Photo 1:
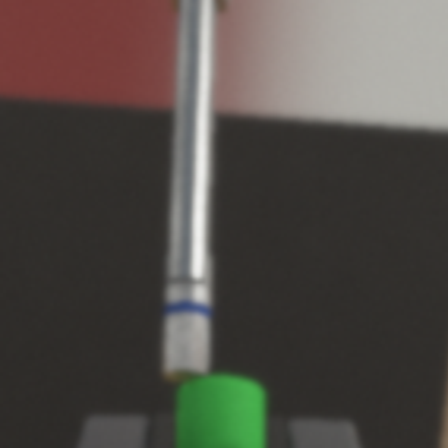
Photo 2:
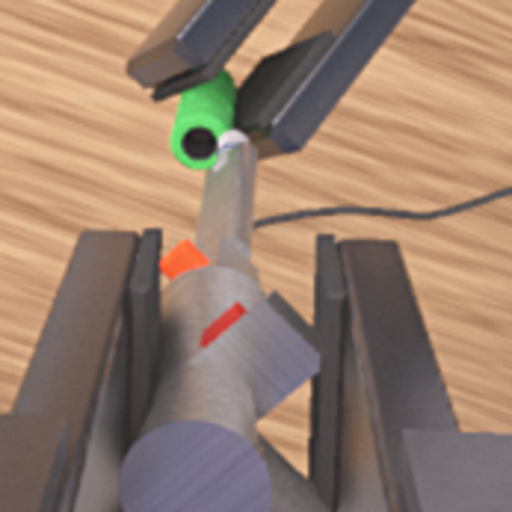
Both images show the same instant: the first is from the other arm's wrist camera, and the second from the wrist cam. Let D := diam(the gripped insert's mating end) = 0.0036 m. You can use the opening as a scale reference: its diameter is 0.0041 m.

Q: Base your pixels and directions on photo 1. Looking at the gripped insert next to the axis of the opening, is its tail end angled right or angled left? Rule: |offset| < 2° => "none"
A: none
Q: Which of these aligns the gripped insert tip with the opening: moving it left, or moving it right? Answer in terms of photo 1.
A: Right
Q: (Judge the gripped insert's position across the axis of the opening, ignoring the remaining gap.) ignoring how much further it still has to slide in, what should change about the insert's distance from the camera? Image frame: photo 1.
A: make it farther
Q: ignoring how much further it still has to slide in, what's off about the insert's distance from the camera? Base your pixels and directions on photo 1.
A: it's too close
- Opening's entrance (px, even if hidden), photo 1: x=220, y=388
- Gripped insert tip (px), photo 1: x=185, y=376
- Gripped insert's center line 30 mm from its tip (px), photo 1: x=196, y=53
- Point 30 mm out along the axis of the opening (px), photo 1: x=229, y=71
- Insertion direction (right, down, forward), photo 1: [-0.03, 0.91, -0.42]
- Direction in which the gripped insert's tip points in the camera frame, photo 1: [-0.03, 0.91, -0.42]
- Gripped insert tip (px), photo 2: x=233, y=144
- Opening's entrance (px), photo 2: x=199, y=143
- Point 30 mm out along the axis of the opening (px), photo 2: x=181, y=242
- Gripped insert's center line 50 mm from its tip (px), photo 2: x=212, y=336
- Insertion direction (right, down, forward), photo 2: [0.07, -0.24, 0.97]
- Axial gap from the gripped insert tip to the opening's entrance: 0.1 mm
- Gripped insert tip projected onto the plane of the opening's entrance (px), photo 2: x=233, y=144
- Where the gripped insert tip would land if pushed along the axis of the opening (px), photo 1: x=184, y=377
